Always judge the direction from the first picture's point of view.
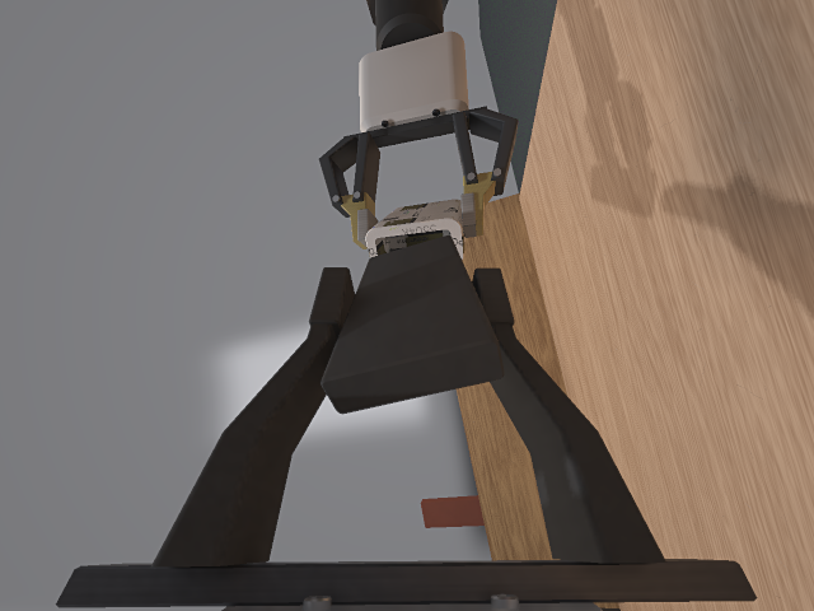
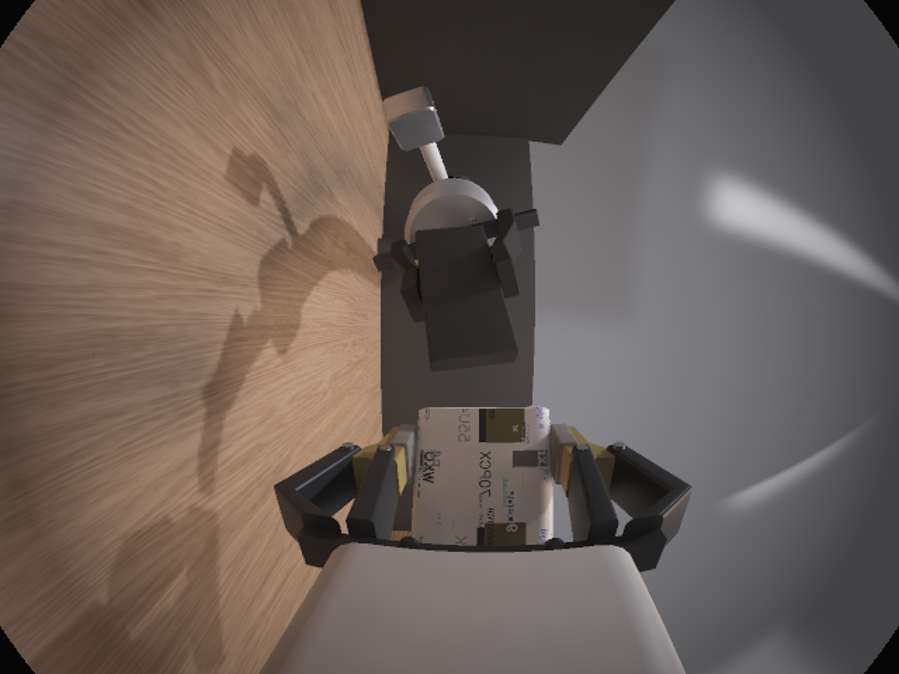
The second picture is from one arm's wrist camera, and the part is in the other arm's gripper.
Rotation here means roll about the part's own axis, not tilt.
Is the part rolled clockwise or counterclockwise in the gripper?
counterclockwise
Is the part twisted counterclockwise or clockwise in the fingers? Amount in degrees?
counterclockwise, 17°
